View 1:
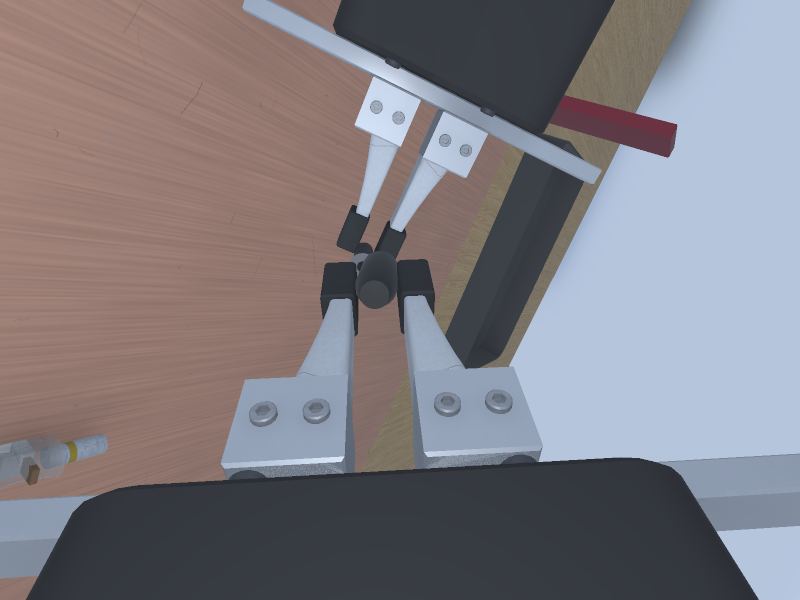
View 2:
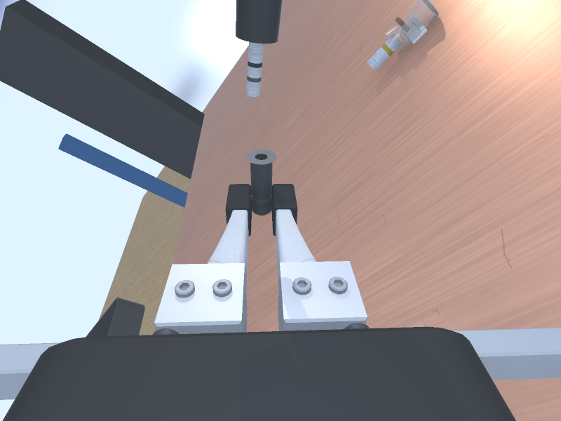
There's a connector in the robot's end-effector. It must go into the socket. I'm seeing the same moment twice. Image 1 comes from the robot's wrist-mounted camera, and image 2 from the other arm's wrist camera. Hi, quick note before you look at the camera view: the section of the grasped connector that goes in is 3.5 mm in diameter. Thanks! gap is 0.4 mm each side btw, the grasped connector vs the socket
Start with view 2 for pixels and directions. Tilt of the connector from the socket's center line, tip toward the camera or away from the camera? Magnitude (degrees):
Away, 3 degrees

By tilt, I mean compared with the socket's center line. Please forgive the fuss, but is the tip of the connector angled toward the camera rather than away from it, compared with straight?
No

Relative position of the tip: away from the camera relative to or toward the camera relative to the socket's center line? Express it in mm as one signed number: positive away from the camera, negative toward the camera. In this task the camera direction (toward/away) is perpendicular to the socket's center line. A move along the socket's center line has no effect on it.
-11.3

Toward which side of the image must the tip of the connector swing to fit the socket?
Right
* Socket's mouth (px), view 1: (362, 266)
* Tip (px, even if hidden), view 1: (382, 259)
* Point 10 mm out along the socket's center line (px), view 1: (362, 275)
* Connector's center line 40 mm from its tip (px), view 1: (374, 292)
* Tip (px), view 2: (252, 96)
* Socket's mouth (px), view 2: (261, 156)
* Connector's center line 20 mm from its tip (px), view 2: (258, 7)
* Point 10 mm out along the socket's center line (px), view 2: (261, 128)
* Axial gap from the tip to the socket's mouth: 24.2 mm
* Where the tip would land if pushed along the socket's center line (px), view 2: (254, 175)
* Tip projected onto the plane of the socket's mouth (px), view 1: (380, 240)

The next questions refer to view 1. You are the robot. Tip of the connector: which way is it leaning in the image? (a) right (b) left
a

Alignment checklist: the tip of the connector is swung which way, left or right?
right
